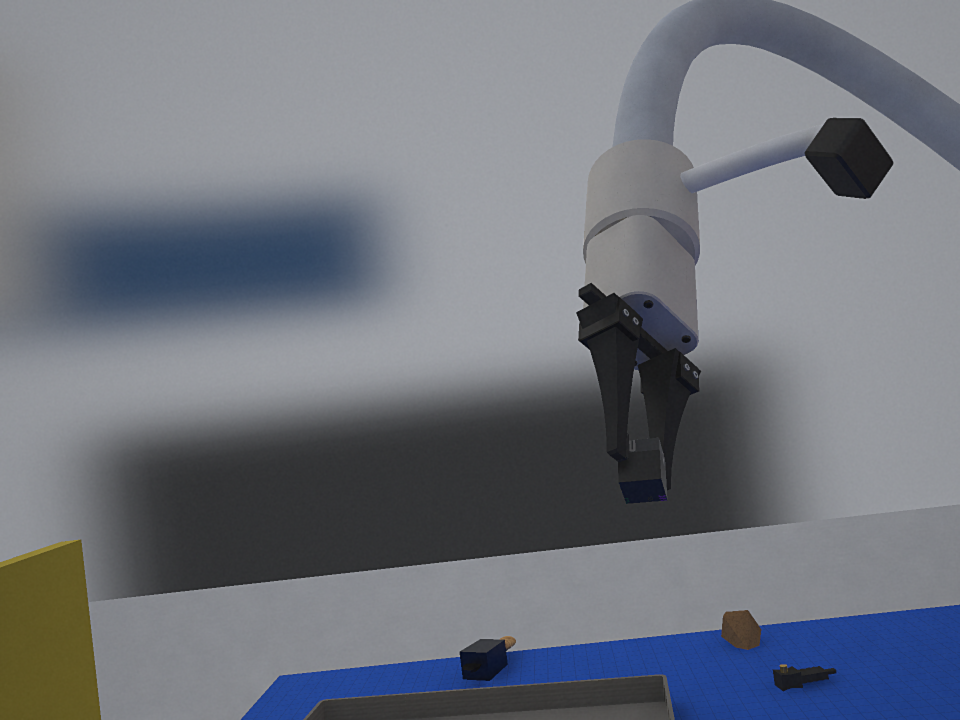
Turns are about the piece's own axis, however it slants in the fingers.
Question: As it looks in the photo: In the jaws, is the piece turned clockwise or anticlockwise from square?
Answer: clockwise

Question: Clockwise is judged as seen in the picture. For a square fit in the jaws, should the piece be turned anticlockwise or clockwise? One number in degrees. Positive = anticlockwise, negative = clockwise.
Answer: 27
